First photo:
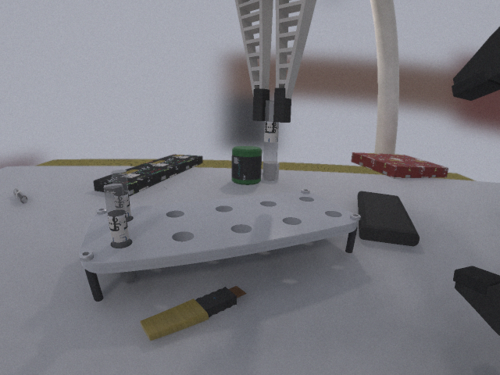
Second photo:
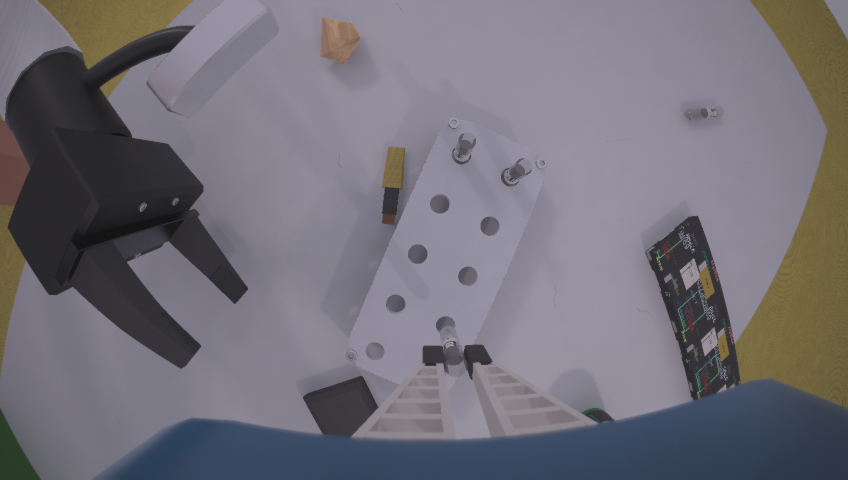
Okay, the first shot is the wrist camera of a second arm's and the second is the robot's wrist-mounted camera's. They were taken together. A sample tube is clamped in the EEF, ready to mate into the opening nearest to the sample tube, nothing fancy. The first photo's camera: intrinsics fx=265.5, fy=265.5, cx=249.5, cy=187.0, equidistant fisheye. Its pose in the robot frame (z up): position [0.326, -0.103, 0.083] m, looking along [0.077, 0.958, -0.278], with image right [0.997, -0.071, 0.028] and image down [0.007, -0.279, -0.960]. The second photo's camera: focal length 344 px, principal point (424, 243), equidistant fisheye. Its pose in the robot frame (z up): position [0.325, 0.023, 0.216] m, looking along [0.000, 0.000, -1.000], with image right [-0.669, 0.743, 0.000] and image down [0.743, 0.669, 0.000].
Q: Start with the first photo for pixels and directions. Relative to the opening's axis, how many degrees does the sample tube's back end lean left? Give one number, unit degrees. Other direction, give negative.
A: -0.3

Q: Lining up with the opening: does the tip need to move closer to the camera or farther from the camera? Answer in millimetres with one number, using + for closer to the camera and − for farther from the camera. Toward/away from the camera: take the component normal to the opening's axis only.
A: 0
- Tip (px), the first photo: (269, 181)
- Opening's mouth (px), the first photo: (268, 203)
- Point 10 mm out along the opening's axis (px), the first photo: (269, 189)
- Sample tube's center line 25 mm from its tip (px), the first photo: (270, 143)
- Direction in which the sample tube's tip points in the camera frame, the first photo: [-0.03, 0.96, 0.28]
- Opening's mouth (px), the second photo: (445, 325)
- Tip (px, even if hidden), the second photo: (447, 332)
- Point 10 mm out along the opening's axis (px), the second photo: (446, 330)
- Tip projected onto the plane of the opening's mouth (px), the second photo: (446, 325)
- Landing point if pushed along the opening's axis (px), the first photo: (267, 203)
